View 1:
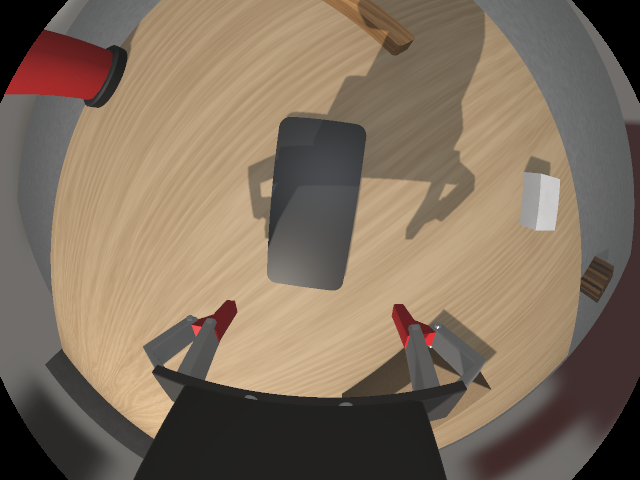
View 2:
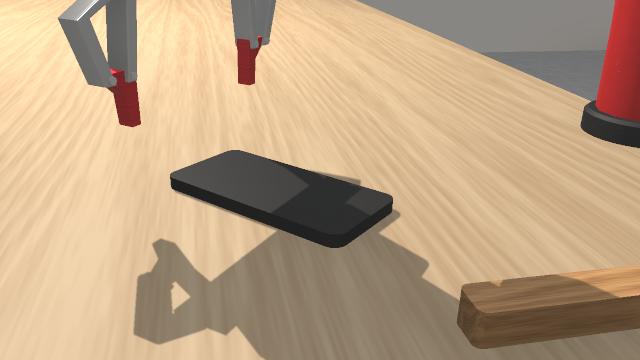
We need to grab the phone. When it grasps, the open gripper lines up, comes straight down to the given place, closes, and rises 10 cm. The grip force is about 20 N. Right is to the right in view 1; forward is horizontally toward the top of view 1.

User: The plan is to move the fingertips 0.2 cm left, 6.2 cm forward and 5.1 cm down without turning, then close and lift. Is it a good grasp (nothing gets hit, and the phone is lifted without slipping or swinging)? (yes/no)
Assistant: yes

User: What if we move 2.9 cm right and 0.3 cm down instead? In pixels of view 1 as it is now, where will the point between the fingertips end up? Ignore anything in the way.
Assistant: (354, 309)

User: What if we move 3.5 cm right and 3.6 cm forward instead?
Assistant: (370, 263)
